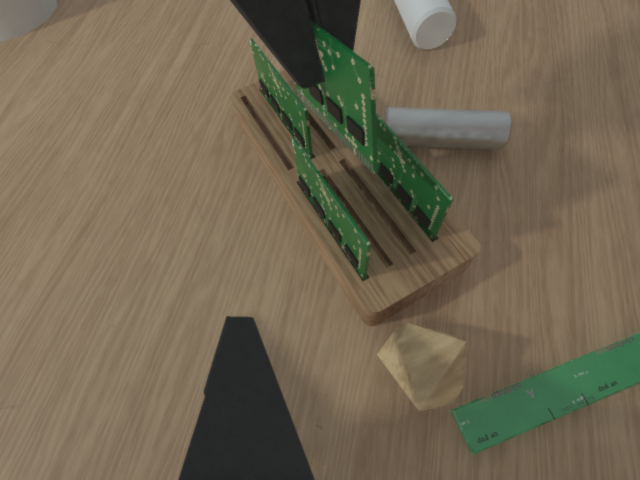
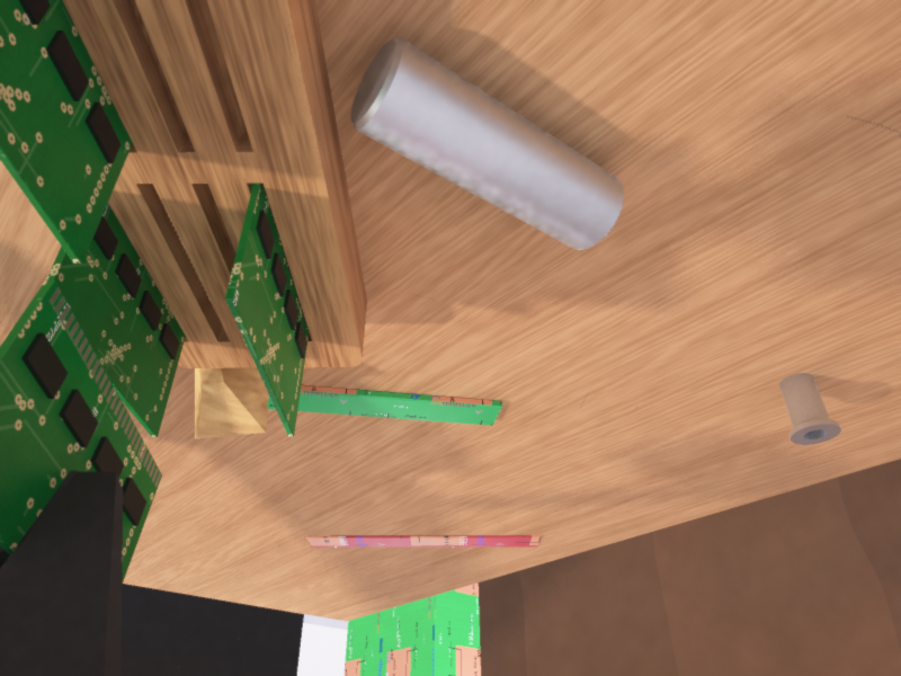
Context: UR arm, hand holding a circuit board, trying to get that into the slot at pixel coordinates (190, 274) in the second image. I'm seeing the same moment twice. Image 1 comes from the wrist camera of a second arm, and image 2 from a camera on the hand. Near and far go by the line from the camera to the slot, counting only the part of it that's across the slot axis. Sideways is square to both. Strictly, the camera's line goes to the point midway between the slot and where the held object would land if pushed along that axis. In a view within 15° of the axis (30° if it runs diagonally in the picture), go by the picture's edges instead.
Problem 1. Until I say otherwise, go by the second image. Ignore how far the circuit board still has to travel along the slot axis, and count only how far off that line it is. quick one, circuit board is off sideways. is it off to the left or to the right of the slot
to the left
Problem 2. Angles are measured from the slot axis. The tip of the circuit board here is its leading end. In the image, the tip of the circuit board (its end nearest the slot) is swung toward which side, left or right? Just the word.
right
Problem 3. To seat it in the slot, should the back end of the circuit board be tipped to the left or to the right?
right
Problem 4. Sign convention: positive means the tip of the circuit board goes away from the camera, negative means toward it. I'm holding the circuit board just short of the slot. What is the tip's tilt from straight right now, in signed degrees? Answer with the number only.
9
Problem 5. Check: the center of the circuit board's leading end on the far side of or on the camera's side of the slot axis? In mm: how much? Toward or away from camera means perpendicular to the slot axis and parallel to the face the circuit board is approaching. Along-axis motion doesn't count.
Camera's side, 12.0 mm
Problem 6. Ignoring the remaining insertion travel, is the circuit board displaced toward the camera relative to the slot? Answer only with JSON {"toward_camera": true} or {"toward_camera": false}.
{"toward_camera": true}
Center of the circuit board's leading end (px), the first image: (333, 129)
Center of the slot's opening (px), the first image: (352, 214)
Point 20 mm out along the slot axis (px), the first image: (353, 190)
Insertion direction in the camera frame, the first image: [0.06, 0.46, 0.89]
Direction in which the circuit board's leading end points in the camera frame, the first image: [0.15, 0.58, 0.80]
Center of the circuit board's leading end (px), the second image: (113, 392)
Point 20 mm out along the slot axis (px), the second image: (171, 337)
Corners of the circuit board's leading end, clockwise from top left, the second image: (48, 283), (57, 283), (161, 472), (154, 472)
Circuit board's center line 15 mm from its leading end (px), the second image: (84, 453)
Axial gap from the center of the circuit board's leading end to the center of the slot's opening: 43.5 mm
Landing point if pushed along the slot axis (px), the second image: (165, 235)
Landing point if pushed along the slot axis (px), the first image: (335, 193)
